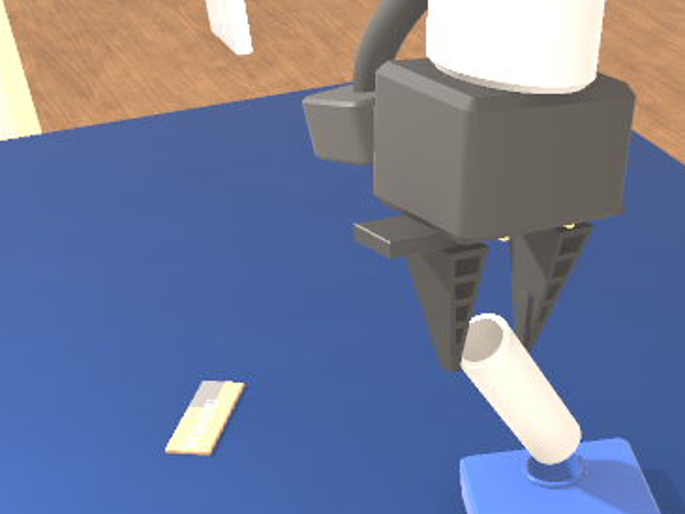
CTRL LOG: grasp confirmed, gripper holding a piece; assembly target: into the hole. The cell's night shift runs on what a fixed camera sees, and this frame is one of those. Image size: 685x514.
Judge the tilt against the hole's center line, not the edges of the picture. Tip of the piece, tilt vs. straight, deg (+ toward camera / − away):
-24°
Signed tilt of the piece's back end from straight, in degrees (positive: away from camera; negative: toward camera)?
-24°
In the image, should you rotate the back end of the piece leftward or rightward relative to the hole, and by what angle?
Rightward, 22°
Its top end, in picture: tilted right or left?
left
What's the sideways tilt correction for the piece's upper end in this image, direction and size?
Right, 22°
